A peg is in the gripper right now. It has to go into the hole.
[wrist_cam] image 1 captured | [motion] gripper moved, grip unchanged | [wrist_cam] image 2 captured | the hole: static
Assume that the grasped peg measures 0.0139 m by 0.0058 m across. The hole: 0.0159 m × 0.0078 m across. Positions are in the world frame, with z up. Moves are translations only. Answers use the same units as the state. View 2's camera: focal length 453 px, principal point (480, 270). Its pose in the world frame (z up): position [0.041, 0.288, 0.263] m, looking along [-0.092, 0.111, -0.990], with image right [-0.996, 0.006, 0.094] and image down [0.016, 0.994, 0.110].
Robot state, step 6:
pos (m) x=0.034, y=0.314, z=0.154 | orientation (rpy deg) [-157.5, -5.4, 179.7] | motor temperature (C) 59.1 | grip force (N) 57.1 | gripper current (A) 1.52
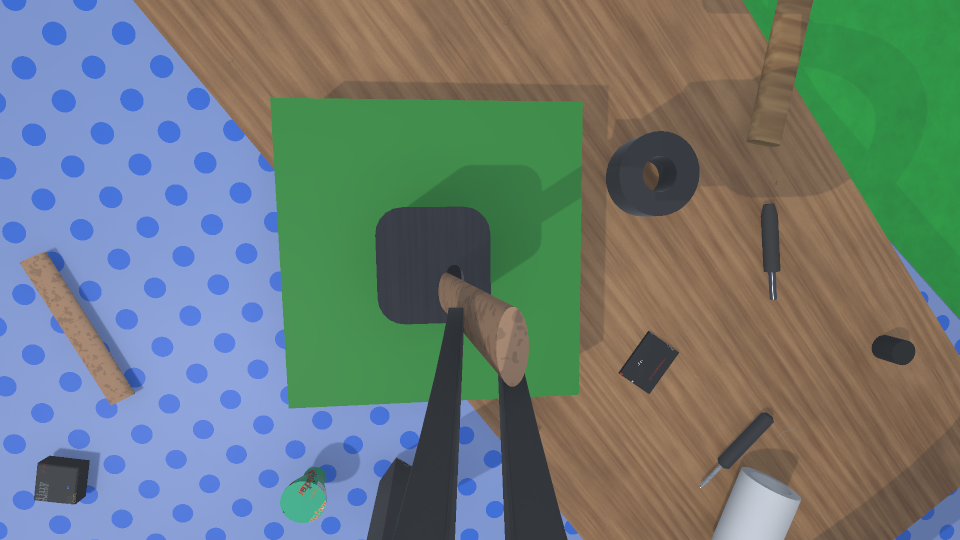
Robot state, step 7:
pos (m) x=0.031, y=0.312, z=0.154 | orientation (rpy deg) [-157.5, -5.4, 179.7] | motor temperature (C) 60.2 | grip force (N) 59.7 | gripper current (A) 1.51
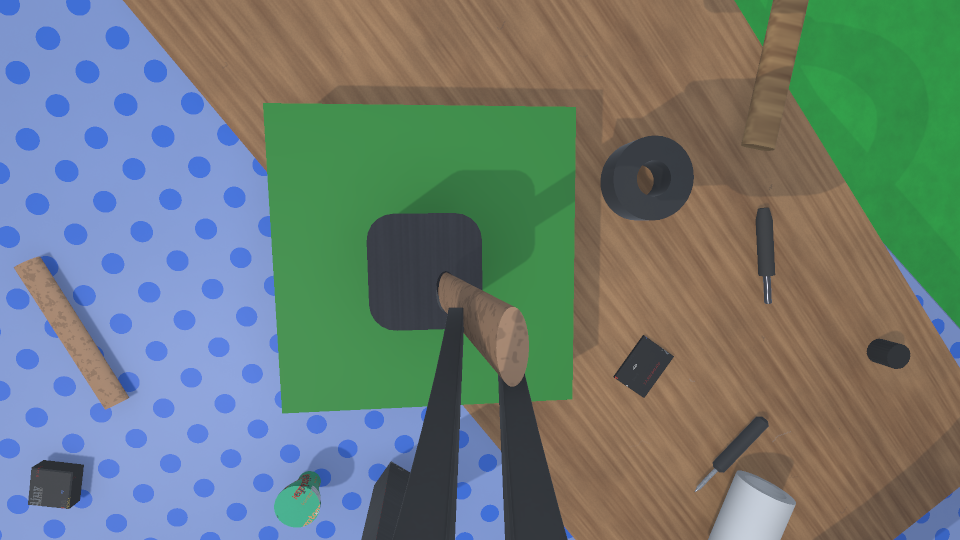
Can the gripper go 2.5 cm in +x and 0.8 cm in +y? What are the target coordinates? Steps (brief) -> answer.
Now at x=0.031, y=0.312, z=0.154
Move by x=0.025, y=0.008, z=0.000
x: 0.031 + 0.025 = 0.056
y: 0.312 + 0.008 = 0.320
z: 0.154 + 0.000 = 0.154
Final answer: x=0.056, y=0.320, z=0.154
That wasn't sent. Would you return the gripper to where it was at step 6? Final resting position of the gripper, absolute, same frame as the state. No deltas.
x=0.034, y=0.314, z=0.154
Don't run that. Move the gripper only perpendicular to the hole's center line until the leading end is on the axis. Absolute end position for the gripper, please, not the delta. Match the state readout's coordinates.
x=0.031, y=0.314, z=0.154
